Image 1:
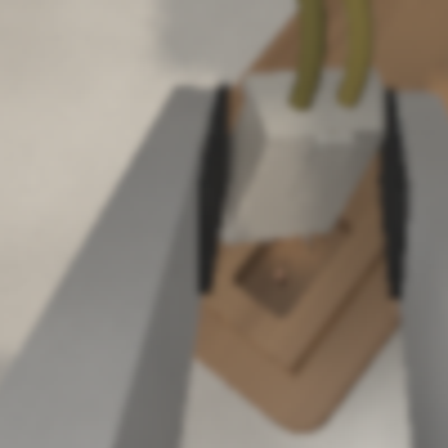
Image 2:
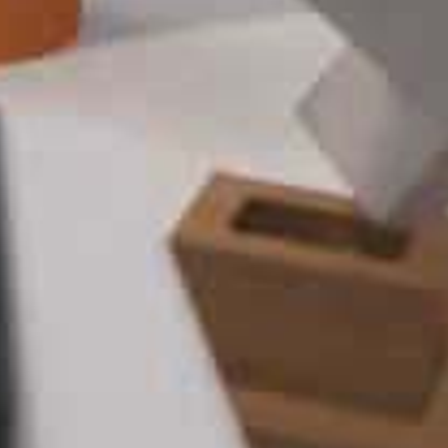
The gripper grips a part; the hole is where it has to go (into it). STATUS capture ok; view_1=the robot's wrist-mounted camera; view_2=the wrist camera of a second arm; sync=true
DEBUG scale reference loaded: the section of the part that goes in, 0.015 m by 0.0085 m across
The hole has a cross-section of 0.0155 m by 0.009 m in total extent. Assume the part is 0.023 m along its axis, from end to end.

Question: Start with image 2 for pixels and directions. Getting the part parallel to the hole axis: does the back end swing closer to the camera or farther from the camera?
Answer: farther
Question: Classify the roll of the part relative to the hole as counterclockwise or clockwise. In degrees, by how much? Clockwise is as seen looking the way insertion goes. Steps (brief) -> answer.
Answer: Across its tip, its midline runs from (319, 111) to (408, 232)
Matched to the hole, that would run from (295, 120) to (431, 222)
So it's rolled about 36° clockwise
Answer: 36° clockwise
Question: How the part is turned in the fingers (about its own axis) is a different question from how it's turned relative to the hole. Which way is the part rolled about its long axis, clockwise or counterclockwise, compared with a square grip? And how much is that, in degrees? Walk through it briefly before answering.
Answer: Across its tip, its midline runs from (319, 111) to (408, 232)
Square in the fingers, that would run from (340, 116) to (386, 227)
So it's rolled about 20° counterclockwise
Answer: 20° counterclockwise
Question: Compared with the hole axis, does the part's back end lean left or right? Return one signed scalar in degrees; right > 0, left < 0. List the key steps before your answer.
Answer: Tip at (363, 171)
10 mm back along its center line: (429, 91)
If it were straight, that would be at (377, 65)
The difference has a component of 55.0 px right
At about 11.59 px/mm, that's 55.0 / 11.59 = 4.7 mm
Its back end leans asin(4.7 / 10) = 28° that way, so its tip points left
Answer: 28
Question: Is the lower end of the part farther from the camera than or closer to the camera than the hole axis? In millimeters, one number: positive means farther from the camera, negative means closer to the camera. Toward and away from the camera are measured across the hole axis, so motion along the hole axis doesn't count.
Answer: 4.7
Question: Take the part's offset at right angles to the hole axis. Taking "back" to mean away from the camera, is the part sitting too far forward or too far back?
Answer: too far back
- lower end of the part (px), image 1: (269, 210)
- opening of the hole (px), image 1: (292, 253)
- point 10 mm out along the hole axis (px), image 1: (286, 237)
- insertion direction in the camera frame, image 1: [0.06, 0.31, 0.95]
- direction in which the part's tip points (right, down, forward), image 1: [-0.29, 0.61, 0.74]
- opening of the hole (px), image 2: (322, 228)
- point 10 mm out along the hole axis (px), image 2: (336, 123)
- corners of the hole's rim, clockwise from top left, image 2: (247, 194), (418, 227), (400, 264), (224, 230)
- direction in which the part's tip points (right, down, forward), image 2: [-0.50, 0.70, 0.52]
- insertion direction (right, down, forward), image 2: [-0.07, 0.92, 0.38]
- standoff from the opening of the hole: 4.1 mm
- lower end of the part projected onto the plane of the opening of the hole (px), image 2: (357, 213)
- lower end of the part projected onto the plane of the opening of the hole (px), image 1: (272, 218)
